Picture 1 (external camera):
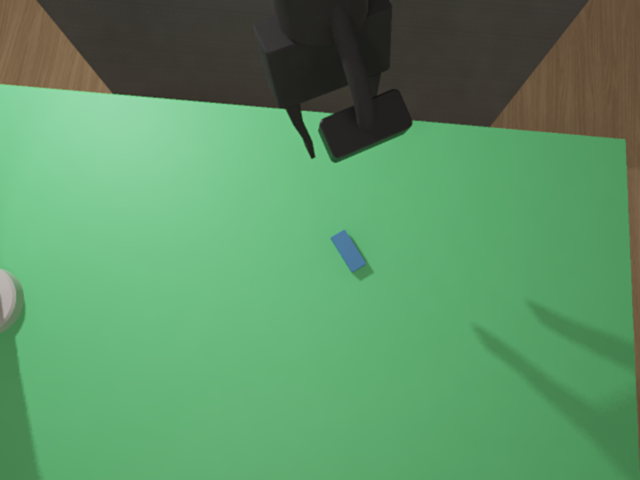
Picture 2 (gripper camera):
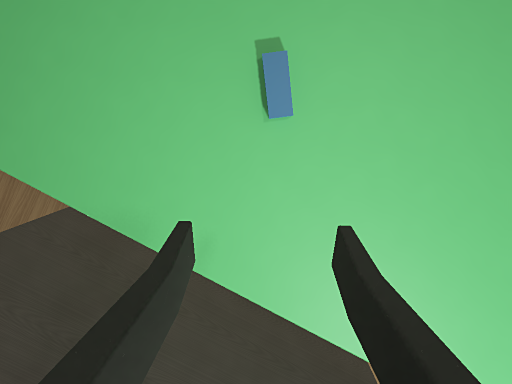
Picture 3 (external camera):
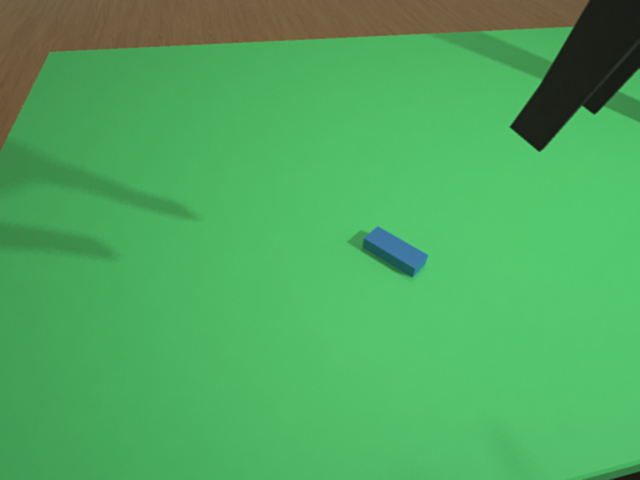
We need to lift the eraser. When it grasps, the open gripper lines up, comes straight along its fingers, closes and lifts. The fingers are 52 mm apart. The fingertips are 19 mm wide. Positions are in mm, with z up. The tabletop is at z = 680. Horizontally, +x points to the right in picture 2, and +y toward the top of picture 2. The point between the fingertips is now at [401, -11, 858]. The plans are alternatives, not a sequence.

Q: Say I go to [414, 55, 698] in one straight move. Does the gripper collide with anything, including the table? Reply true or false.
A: false

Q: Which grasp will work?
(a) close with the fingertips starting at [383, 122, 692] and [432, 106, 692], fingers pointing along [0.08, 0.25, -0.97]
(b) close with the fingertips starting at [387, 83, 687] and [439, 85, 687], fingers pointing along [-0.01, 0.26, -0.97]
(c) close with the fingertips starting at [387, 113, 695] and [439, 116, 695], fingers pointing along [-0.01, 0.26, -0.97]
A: (b)

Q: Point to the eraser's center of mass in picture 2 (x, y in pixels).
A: [277, 86]
